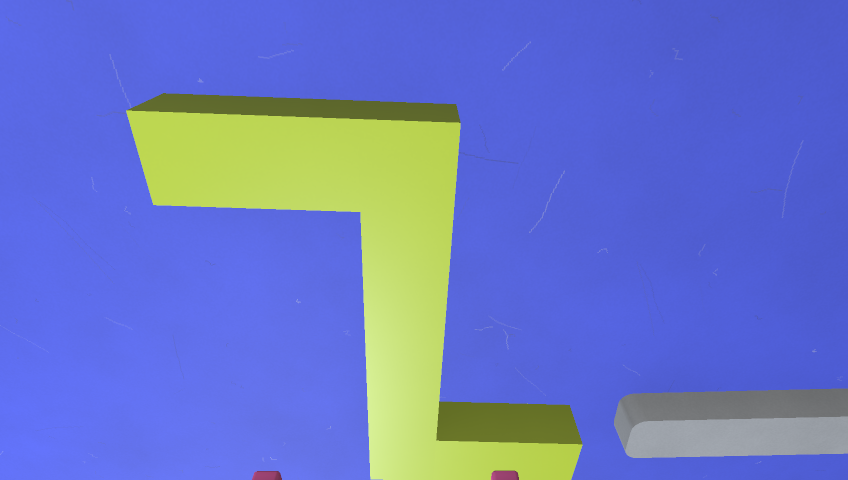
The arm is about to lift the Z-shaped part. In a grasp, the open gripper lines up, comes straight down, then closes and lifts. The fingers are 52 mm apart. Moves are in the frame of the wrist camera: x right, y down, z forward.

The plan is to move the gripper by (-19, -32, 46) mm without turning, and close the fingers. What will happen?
A finger hits the Z-shaped part on the way in.
